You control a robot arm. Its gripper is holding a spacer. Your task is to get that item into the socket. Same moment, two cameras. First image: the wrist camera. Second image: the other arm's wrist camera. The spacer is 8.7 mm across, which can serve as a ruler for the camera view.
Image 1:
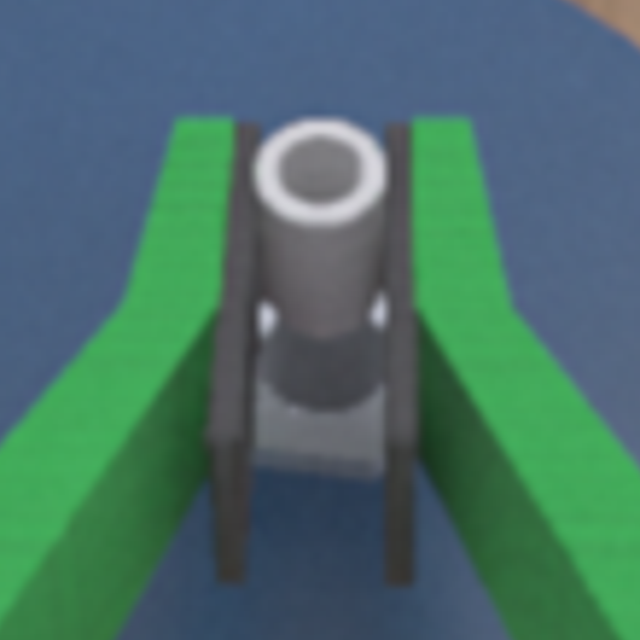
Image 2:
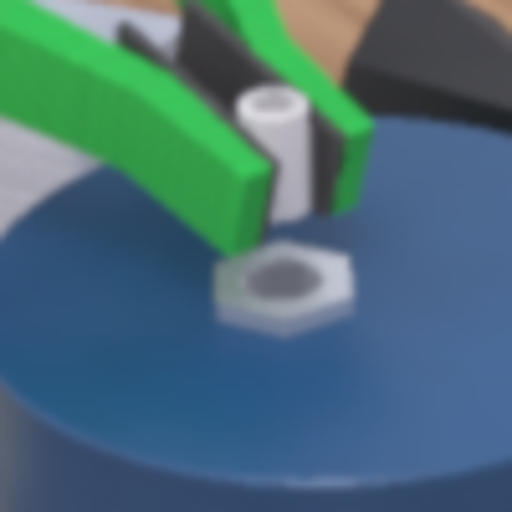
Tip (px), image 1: x=323, y=285
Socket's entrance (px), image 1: x=324, y=354
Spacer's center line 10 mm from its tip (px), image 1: x=321, y=204
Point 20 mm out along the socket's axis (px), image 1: x=322, y=200
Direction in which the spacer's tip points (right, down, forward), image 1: [0.01, 0.60, 0.80]
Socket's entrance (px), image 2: x=282, y=279
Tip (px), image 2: x=276, y=205
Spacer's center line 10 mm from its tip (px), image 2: x=273, y=133
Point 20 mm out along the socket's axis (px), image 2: x=277, y=138
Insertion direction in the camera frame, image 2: [0.03, 0.81, 0.58]
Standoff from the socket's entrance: 10 mm
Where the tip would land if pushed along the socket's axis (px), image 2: x=279, y=277
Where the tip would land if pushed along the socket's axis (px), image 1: x=324, y=361
